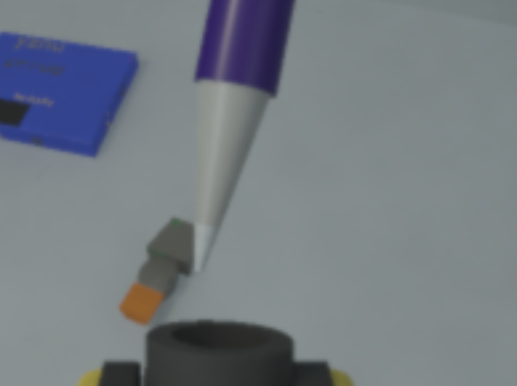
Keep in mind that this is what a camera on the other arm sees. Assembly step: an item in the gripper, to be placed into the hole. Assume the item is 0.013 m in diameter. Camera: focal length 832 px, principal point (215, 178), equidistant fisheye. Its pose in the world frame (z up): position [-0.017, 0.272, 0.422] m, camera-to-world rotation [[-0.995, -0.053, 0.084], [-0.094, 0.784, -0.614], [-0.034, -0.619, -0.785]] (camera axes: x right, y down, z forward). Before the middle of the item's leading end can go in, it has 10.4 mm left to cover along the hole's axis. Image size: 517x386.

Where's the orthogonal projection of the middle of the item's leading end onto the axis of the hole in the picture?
(223, 271)
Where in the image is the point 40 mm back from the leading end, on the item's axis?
(249, 15)
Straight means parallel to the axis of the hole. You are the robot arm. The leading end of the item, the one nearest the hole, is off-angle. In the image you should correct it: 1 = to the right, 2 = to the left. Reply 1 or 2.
1
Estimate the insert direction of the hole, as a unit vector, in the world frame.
[0.00, 0.75, -0.66]
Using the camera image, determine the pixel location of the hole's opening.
(220, 336)
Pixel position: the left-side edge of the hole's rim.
(171, 333)
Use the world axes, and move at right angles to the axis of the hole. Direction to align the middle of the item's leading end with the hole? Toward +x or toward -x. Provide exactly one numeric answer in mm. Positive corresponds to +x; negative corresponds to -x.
-3.7
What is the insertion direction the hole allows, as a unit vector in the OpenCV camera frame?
[-0.05, 1.00, 0.05]
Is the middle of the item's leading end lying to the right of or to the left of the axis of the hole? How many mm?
Left, 3.8 mm
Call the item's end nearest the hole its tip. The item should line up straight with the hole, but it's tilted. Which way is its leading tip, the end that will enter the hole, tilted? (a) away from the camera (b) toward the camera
b
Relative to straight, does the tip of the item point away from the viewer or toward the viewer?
toward
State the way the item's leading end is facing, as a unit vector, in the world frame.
[0.14, 0.79, -0.59]
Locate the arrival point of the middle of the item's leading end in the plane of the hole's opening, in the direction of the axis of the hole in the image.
(195, 336)
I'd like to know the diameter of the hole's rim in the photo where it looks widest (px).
99 px
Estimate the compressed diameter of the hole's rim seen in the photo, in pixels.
24 px
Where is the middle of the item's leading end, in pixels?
(198, 271)
